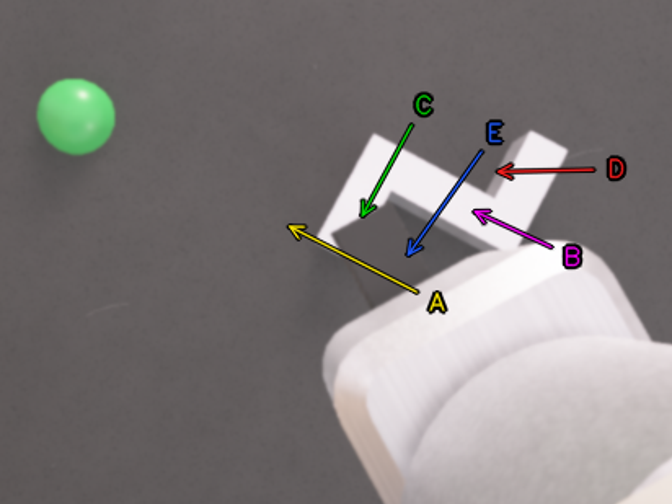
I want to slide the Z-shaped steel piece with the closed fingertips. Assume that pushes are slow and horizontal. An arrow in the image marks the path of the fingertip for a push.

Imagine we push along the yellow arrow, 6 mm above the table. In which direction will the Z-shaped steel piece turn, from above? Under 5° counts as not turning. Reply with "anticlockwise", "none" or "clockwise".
clockwise
